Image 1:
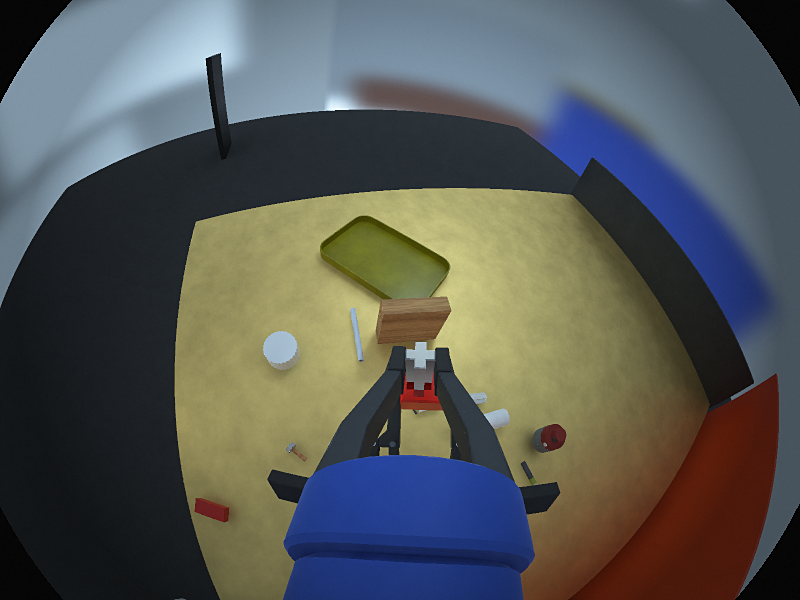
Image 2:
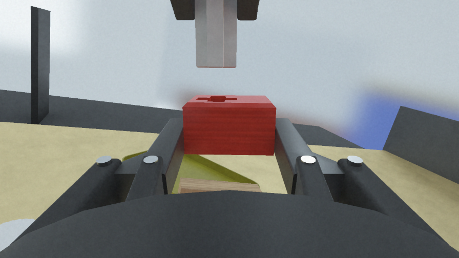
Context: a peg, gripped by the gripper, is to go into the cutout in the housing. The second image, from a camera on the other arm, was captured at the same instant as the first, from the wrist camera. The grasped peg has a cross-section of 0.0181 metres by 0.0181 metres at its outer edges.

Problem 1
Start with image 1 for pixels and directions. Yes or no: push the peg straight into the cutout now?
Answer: Yes. It's lined up and straight, so slide it straight in.
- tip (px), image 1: [419, 378]
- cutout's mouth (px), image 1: [419, 385]
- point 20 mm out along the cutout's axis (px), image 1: [419, 375]
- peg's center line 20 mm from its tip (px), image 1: [419, 367]
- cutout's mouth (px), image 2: [217, 98]
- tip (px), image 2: [216, 67]
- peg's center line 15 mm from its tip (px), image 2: [216, 33]
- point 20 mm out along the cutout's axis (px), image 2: [216, 55]
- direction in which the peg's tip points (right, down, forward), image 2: [-0.01, 0.97, 0.25]
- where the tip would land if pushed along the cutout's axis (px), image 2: [217, 98]
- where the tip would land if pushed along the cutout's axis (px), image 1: [419, 385]
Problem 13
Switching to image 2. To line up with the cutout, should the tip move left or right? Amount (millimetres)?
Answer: 0 mm
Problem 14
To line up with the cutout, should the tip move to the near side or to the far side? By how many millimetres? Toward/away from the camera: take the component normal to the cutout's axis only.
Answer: 0 mm
